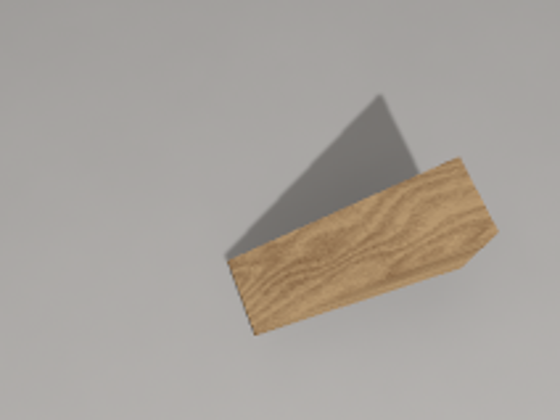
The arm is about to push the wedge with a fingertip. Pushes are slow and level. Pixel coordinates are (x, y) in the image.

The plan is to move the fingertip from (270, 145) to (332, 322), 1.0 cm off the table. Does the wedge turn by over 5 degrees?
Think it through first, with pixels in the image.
In the image, it goes mostly down.
The center of mass is at (381, 244).
The push's line passes left of the center of mass.
Pushing down, left of the center of mass, turns it counterclockwise.
Answer: Yes
